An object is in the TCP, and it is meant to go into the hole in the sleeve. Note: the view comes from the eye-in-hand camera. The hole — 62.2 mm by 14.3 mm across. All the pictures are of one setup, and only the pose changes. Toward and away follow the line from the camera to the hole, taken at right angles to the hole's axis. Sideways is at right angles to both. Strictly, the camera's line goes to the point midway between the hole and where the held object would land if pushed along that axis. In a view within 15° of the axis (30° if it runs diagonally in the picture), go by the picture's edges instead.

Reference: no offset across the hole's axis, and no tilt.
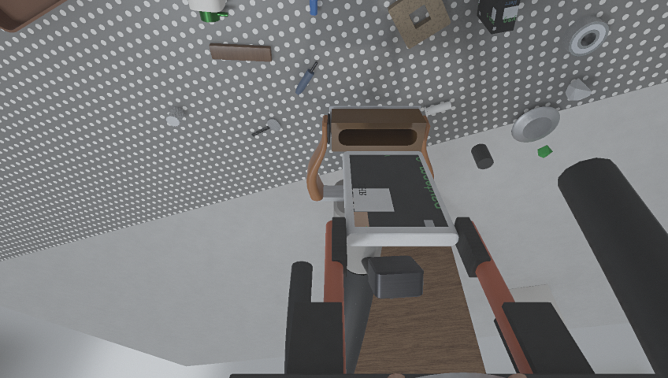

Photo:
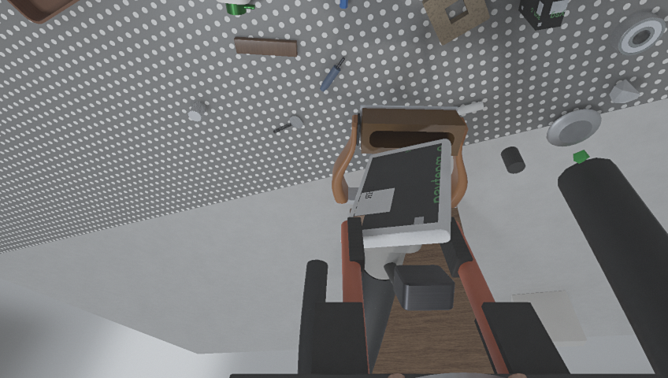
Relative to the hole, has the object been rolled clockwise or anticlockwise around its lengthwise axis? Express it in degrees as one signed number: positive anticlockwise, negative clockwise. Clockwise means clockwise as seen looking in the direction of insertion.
24
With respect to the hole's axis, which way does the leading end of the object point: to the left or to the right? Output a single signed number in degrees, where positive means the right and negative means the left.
13
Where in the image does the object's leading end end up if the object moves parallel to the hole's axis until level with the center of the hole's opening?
(404,140)

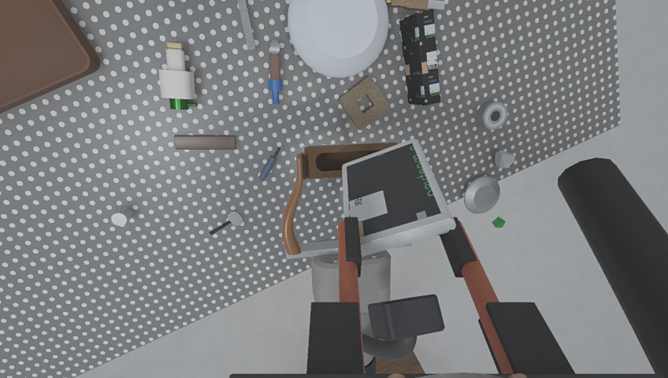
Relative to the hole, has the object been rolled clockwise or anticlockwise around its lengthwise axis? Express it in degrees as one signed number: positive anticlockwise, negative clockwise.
23
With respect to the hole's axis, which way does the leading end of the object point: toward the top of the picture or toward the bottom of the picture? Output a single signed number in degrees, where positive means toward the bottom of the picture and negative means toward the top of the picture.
-31
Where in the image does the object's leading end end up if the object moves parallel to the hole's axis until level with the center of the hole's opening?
(367,156)

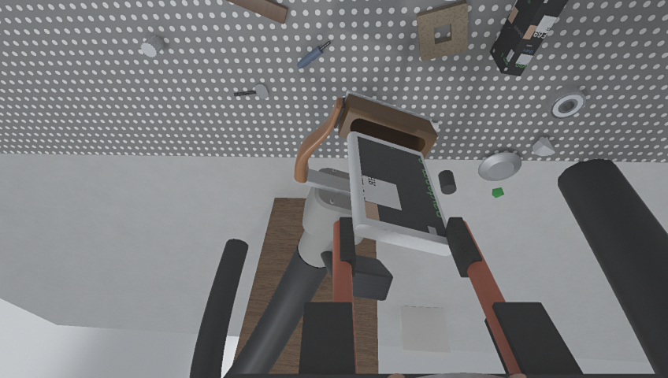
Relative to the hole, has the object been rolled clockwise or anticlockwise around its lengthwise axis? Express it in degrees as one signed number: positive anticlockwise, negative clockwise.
-1
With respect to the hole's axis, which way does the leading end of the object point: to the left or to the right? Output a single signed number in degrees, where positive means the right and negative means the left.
1
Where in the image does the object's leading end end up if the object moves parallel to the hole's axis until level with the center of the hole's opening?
(381,129)

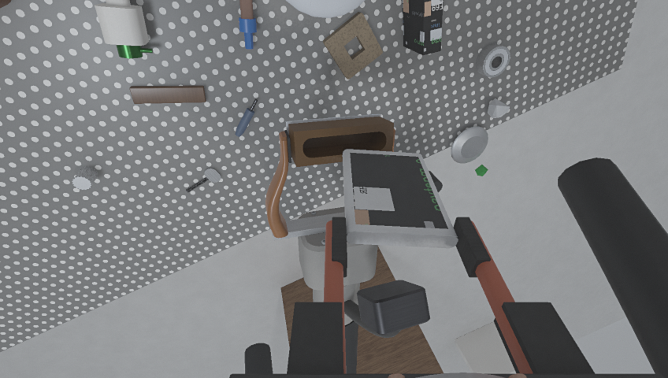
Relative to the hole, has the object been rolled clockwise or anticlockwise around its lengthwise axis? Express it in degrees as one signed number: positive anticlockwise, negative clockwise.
-4
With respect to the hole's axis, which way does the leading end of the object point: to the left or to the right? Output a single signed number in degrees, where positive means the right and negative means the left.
15
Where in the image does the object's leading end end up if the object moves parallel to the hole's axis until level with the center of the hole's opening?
(377,153)

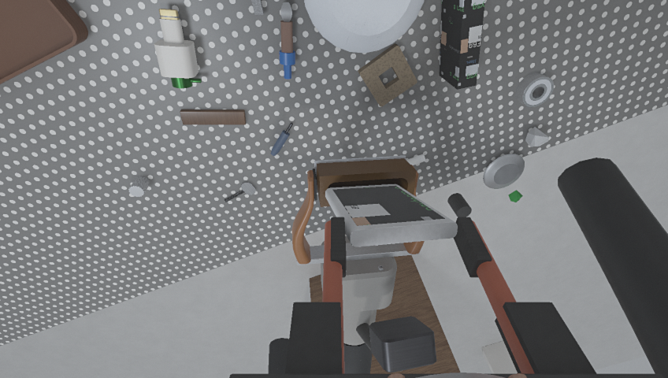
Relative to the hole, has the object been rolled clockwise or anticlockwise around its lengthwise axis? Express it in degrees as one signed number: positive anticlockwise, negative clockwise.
-1
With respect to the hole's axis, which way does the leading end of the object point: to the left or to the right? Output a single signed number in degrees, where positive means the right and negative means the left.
-7
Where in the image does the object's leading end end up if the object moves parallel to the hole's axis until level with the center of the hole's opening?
(362,190)

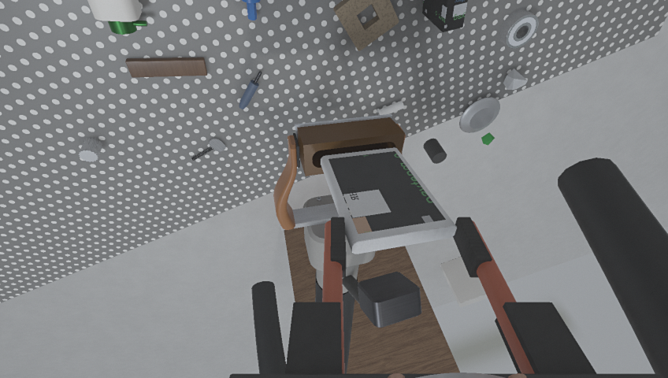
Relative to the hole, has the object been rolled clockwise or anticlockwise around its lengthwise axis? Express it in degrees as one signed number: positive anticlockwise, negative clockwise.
0
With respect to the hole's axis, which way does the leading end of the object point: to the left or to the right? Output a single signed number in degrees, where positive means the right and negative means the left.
1
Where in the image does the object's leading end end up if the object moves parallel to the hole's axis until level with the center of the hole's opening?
(358,155)

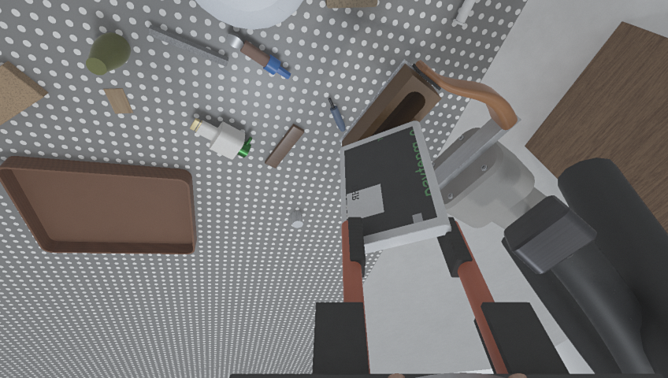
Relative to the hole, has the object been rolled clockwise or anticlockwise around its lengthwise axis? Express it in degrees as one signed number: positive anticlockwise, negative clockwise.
-29
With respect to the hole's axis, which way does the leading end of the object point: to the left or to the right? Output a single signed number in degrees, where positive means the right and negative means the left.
3
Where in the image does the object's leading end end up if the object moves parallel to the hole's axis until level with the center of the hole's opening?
(378,136)
